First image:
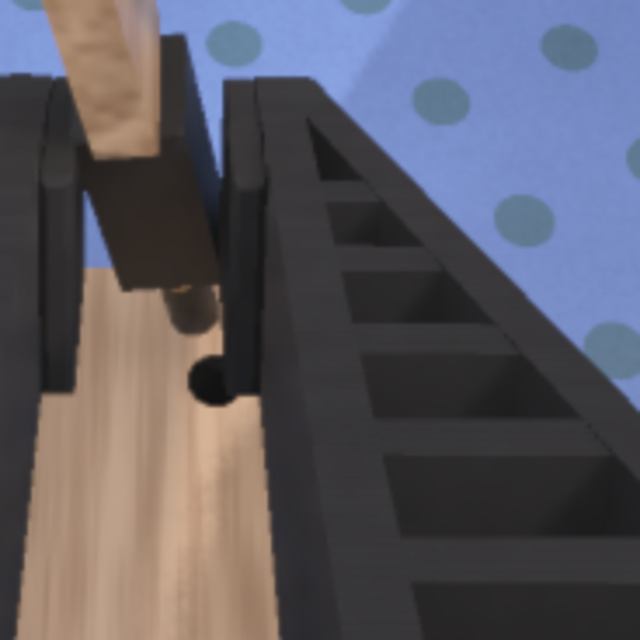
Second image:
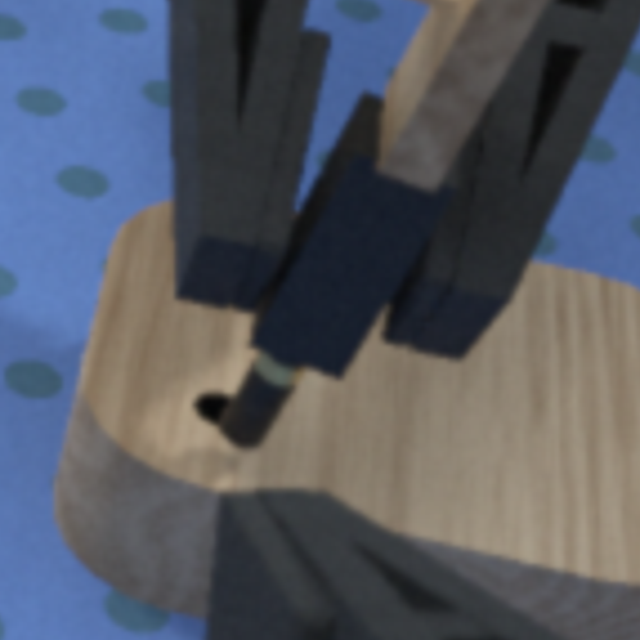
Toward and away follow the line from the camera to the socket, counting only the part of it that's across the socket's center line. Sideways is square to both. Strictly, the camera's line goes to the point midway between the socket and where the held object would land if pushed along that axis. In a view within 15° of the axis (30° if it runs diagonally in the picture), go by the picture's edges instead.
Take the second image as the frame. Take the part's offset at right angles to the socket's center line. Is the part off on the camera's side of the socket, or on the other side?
the camera's side
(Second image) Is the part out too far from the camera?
No
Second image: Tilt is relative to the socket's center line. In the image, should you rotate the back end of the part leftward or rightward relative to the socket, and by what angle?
Leftward, 9°
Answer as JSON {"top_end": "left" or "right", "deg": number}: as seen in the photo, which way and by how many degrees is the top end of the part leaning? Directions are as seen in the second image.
{"top_end": "right", "deg": 9}
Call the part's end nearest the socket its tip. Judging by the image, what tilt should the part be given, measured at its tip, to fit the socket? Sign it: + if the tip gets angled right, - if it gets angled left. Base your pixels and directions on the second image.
9°
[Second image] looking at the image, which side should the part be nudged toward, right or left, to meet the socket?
left
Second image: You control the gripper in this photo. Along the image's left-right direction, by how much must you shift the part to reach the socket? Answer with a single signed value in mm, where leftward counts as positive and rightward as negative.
+1.9 mm
